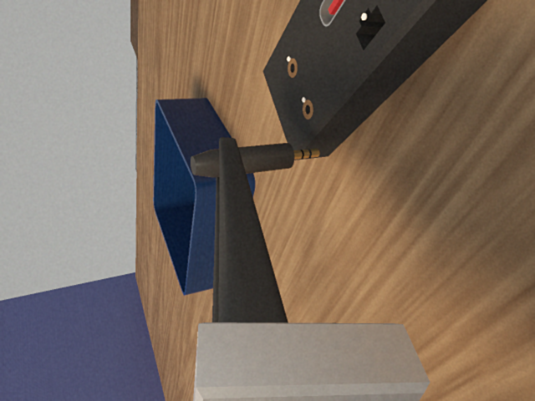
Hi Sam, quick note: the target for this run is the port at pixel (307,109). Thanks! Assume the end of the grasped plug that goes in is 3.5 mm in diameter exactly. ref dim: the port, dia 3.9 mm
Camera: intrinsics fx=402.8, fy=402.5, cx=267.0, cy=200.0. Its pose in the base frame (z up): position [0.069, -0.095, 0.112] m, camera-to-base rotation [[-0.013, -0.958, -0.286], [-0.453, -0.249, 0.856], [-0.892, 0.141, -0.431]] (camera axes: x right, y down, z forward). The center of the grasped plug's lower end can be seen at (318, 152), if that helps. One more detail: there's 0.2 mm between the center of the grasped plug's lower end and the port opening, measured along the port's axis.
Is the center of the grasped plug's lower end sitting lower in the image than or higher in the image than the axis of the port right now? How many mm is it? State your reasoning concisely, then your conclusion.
Tip at (318, 152), port at (307, 109)
Gap along the axis ≈ 0.2 mm
Pushed straight in, it lands at (318, 152)
Its miss has a component of 43.5 px down in the image
Scale that way ≈ 2.49 px/mm
Offset = 43.5 / 2.49 = 17.5 mm
=> Lower, 17.5 mm
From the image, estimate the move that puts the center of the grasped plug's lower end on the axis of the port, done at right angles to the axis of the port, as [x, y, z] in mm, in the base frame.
[16.5, 8.4, 0.0]
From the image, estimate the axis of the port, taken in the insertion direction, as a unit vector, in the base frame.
[0.00, 0.00, -1.00]
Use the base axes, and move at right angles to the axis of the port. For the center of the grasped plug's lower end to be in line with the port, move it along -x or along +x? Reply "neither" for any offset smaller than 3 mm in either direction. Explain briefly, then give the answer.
Move down in the image ≈ -17.5 mm, along [-0.99, -0.14, 0.00]
Move farther from the camera ≈ 6.0 mm, along [-0.14, 0.99, 0.00]
x: -17.5 × -0.99 + 6.0 × -0.14 = 16.5 mm
=> +x
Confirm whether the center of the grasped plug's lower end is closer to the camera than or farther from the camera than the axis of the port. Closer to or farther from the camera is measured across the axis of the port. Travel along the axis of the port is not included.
Closer
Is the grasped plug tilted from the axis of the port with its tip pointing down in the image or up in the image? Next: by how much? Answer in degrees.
0°
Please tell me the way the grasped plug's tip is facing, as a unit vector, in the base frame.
[0.00, 0.00, -1.00]
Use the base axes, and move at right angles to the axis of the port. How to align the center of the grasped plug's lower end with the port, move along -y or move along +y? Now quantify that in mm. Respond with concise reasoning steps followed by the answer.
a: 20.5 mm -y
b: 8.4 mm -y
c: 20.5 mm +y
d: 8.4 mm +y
Move down in the image ≈ -17.5 mm, along [-0.99, -0.14, 0.00]
Move farther from the camera ≈ 6.0 mm, along [-0.14, 0.99, 0.00]
y: -17.5 × -0.14 + 6.0 × 0.99 = 8.4 mm
=> d
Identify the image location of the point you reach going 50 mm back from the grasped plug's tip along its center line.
(198, 165)
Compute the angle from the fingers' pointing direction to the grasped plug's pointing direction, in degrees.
70°
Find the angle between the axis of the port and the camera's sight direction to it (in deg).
58°
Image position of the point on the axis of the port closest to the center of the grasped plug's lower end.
(307, 109)
